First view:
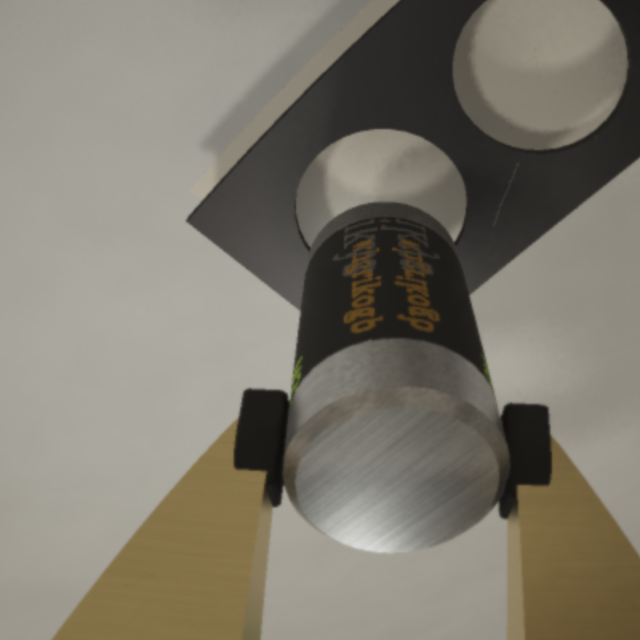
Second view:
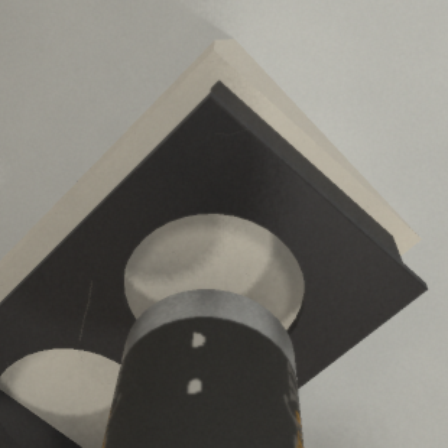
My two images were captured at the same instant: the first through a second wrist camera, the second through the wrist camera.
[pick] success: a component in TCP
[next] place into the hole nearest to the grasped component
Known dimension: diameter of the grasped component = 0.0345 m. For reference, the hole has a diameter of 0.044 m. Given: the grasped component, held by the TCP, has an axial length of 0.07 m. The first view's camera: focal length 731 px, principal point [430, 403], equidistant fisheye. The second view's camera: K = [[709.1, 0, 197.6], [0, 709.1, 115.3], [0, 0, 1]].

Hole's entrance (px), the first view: [381, 211]
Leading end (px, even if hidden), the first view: [383, 268]
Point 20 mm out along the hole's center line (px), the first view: [383, 245]
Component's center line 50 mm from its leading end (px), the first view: [391, 404]
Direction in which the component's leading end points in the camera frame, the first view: [-0.08, -0.62, 0.78]
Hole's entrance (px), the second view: [213, 294]
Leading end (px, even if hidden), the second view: [209, 353]
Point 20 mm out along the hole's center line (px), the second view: [209, 350]
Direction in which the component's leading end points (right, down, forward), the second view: [0.06, -0.37, 0.93]
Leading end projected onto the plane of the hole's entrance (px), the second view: [213, 282]
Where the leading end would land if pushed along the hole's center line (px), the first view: [380, 223]
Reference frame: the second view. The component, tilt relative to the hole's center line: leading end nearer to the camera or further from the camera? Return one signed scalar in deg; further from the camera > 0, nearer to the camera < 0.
0
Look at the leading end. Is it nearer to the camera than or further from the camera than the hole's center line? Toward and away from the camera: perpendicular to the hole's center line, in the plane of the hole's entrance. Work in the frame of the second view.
Nearer
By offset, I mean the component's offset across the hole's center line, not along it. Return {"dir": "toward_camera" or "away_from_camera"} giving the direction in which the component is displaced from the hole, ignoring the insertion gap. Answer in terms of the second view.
{"dir": "toward_camera"}
